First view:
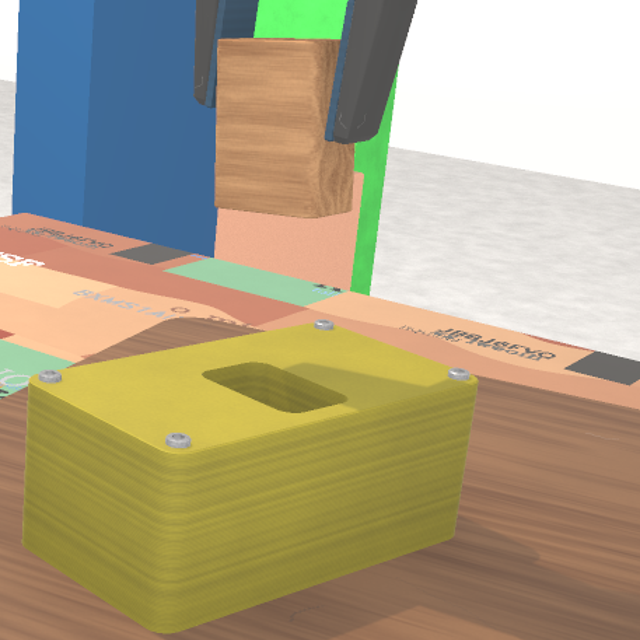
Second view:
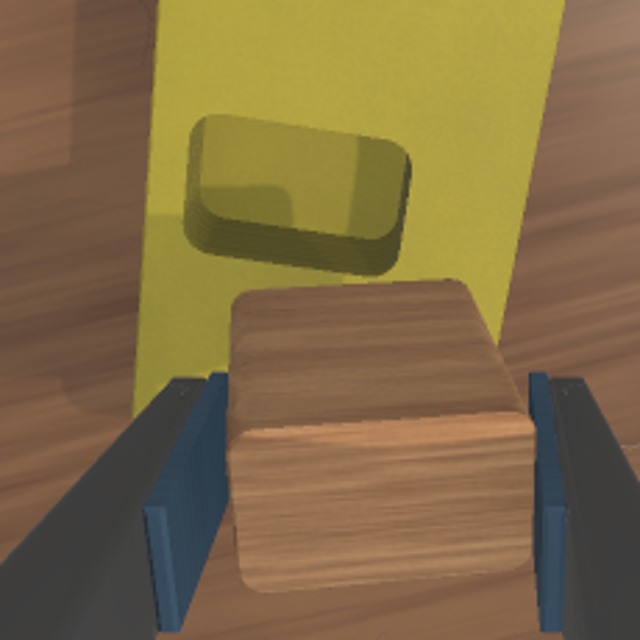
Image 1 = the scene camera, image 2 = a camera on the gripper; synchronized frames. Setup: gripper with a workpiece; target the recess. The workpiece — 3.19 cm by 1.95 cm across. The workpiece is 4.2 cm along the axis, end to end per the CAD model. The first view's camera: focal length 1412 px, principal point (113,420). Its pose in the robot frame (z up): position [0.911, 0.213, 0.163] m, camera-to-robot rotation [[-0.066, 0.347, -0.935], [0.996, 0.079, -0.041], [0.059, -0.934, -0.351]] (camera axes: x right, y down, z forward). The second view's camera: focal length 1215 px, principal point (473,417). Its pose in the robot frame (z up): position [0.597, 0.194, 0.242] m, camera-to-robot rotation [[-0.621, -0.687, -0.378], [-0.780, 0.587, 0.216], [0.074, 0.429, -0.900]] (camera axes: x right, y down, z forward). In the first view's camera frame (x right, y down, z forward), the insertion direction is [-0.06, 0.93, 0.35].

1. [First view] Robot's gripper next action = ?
Swing the workpiece's rear end 4° right and 3° towards the camera, pivoting on its leading end. Twist it 10° clockwise, as seen from its rear end. Move the workpiece 2.5 mm right and 13.3 mm towards the camera. Then slide it straight in.

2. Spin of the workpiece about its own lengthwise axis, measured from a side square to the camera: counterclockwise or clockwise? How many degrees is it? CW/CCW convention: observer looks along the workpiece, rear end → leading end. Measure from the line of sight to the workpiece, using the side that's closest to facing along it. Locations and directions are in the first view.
35° clockwise

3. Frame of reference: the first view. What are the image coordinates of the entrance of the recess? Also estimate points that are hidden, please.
(273,386)

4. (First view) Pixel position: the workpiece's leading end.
(282,209)

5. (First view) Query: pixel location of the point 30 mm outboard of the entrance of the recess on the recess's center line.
(285,273)

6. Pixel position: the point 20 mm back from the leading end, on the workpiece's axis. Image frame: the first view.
(285,129)

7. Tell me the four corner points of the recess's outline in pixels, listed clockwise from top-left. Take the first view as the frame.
(194,373), (259,360), (356,399), (290,415)

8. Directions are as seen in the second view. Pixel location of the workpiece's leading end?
(354,351)

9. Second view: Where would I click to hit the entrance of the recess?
(297,198)

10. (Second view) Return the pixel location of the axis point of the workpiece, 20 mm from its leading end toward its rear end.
(367,415)

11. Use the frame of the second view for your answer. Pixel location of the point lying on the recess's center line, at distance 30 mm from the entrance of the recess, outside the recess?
(285,254)

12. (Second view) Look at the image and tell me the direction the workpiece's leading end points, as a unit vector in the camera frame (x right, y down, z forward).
[-0.17, -0.43, 0.89]

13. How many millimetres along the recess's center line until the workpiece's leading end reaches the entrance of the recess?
43.4 mm

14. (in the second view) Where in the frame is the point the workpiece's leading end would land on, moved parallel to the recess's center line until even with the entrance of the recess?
(358,253)

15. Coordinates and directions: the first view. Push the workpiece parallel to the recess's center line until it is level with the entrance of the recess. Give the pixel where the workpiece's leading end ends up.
(266,369)
